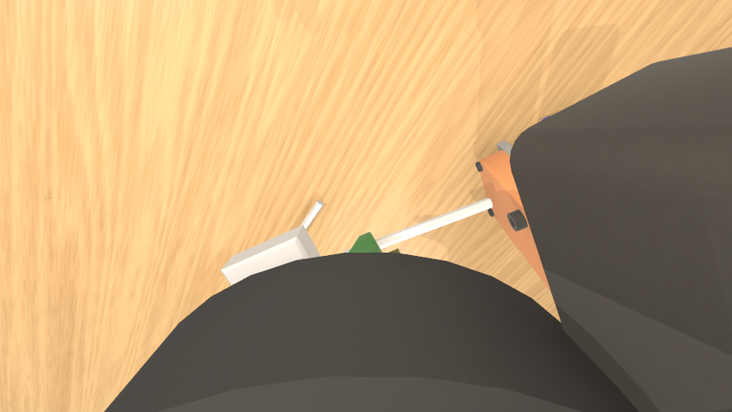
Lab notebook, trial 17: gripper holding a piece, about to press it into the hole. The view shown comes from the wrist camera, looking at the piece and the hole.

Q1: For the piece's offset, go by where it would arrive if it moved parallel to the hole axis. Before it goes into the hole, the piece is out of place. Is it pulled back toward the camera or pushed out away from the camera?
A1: Pulled back
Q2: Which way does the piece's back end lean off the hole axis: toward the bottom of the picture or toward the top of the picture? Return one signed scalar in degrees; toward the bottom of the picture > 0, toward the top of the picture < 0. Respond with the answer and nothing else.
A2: -2.2
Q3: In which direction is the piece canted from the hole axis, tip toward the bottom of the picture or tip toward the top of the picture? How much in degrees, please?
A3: 2.2° down
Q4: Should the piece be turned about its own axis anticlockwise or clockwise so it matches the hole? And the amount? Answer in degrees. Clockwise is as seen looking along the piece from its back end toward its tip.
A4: Unclear from this view: somewhere between 30.0° clockwise and 13.0° anticlockwise. A closer look or another angle would help.
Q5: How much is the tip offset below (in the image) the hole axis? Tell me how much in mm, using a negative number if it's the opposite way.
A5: -12
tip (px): (490, 202)
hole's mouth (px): (512, 222)
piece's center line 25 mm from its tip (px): (434, 223)
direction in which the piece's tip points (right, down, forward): [0.93, -0.36, -0.11]
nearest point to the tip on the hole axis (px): (494, 229)
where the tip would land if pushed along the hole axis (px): (510, 193)
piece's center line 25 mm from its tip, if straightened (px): (435, 225)
